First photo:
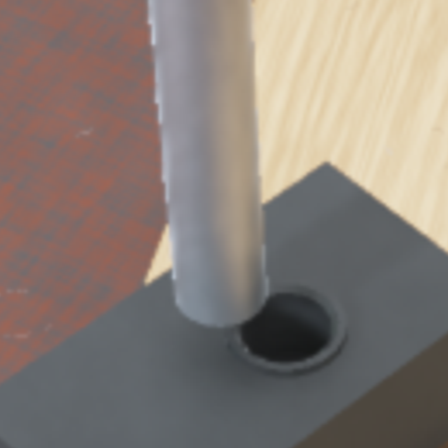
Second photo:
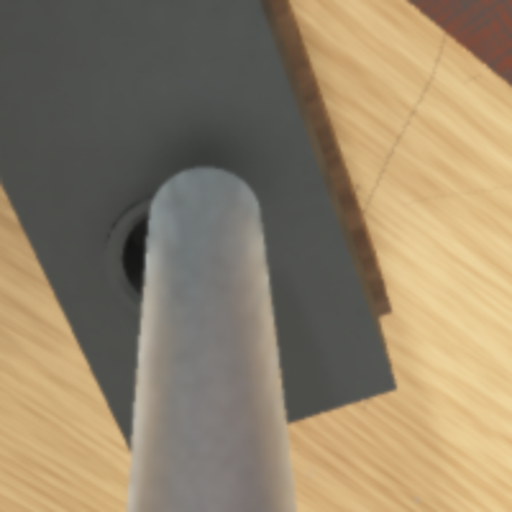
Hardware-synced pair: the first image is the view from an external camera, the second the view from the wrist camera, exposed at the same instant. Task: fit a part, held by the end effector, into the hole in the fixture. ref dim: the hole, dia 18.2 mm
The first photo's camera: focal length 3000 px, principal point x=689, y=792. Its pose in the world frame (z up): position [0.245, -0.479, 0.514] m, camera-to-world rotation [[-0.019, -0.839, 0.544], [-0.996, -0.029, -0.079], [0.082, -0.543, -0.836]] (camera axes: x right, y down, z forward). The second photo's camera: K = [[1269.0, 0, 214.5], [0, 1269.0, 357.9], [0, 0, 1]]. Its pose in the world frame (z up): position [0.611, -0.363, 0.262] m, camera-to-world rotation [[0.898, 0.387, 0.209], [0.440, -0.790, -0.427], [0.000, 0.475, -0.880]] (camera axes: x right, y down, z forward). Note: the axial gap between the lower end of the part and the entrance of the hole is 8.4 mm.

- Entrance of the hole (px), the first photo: x=285, y=323
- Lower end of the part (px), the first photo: x=220, y=292
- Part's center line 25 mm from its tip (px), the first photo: x=214, y=199
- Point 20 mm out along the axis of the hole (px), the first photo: x=282, y=252
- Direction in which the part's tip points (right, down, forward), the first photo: [-0.08, 0.56, 0.83]
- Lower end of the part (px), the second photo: x=205, y=220
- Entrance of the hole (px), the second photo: x=175, y=262
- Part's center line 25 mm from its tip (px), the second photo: x=206, y=288
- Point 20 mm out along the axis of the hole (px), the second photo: x=172, y=315
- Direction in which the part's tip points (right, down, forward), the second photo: [-0.02, -0.48, 0.88]
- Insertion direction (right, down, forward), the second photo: [0.00, -0.48, 0.88]
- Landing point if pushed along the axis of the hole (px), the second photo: x=205, y=200
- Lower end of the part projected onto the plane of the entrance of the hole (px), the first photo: x=222, y=321

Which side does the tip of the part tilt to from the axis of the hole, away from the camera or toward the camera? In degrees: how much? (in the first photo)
1° toward

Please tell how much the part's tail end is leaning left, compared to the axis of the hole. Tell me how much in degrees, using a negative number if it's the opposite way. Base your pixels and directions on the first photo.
0

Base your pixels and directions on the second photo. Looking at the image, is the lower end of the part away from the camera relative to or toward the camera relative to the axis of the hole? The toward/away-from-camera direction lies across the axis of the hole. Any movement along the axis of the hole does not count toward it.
Toward

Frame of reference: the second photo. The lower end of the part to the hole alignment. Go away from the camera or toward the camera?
Away

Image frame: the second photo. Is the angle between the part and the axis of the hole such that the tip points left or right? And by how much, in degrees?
1° left
